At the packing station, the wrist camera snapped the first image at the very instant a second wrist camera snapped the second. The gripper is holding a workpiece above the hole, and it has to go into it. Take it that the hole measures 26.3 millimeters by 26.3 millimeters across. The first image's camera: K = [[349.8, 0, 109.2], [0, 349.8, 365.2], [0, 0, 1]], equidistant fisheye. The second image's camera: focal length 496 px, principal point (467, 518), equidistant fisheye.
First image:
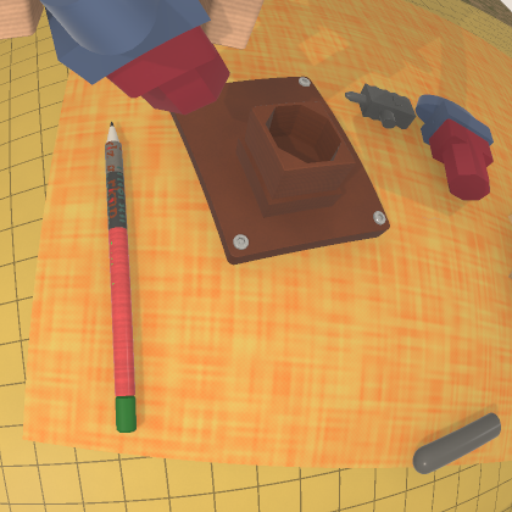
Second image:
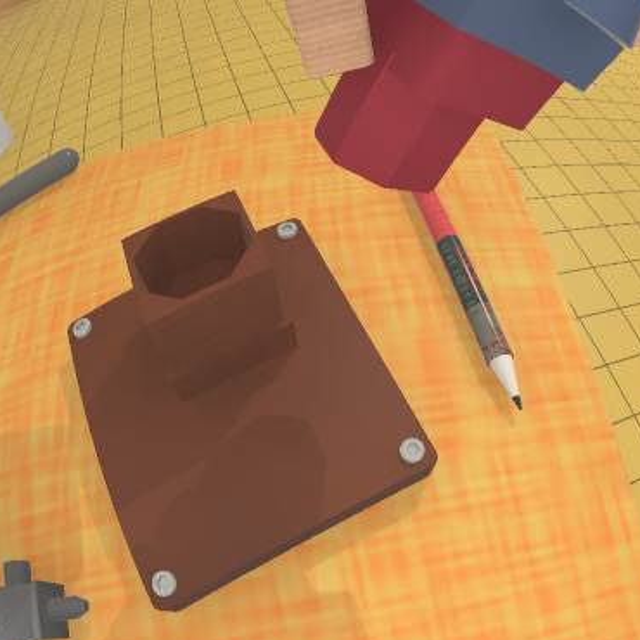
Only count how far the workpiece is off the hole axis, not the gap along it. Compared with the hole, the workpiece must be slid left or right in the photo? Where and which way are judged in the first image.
Right
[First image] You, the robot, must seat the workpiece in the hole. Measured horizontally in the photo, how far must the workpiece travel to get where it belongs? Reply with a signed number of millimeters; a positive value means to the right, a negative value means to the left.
+39.6 mm
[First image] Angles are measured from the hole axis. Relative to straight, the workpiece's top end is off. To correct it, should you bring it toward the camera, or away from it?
away
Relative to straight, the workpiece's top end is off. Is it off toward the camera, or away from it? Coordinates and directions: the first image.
toward
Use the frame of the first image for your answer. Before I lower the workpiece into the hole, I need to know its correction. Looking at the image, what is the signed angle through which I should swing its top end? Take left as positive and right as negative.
-20°
